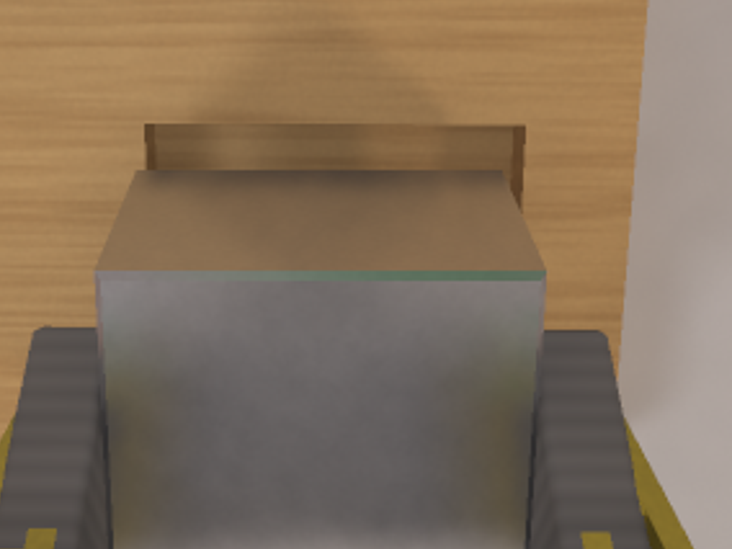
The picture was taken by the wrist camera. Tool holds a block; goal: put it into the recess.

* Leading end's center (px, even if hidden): (318, 330)
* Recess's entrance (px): (333, 297)
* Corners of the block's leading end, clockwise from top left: (143, 172), (494, 173), (480, 476), (155, 476)
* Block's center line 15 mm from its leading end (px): (319, 406)
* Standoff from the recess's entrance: 4 mm
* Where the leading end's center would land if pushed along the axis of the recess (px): (318, 314)
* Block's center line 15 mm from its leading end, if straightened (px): (318, 405)
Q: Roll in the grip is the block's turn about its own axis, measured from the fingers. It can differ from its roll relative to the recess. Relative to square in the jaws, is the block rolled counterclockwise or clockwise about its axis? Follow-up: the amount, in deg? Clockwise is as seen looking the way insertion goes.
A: 0 deg
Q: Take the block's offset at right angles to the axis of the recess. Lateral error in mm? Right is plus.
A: -2 mm
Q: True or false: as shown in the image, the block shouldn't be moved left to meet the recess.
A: True
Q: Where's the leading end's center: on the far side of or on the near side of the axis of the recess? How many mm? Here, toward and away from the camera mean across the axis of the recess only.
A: 2 mm to the far side
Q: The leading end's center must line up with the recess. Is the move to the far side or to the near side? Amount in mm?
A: 2 mm to the near side
